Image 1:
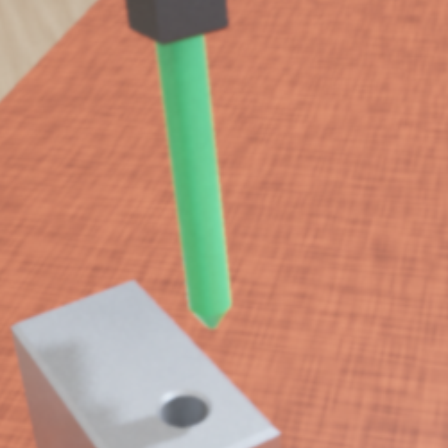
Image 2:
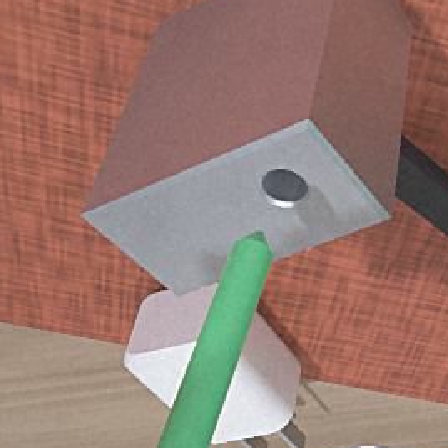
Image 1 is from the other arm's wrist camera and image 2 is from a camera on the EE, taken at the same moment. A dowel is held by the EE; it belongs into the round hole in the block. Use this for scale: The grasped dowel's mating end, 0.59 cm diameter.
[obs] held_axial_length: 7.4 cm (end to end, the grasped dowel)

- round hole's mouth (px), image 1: (184, 408)
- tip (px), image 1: (212, 326)
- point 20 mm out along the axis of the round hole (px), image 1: (175, 300)
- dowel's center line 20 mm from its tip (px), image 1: (197, 196)
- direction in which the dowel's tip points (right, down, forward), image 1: [0.11, 0.85, 0.51]
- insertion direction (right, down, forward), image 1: [0.06, 0.80, 0.60]
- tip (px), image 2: (259, 233)
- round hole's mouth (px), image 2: (284, 188)
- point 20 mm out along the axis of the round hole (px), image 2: (263, 283)
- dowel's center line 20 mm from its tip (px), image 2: (219, 346)
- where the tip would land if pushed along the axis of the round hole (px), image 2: (275, 165)
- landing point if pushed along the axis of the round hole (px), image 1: (216, 403)
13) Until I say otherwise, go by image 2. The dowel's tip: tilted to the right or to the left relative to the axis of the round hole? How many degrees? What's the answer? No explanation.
right, 5.0°
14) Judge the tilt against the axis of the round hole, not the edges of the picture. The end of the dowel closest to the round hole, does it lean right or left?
It leans right.
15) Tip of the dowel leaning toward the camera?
Yes
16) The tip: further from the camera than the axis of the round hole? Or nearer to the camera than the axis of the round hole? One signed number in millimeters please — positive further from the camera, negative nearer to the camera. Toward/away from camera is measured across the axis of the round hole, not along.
-4
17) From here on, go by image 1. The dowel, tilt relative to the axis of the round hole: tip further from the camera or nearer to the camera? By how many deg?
nearer, 6.2°
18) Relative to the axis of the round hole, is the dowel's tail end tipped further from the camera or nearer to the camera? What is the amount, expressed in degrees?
further, 6.2°
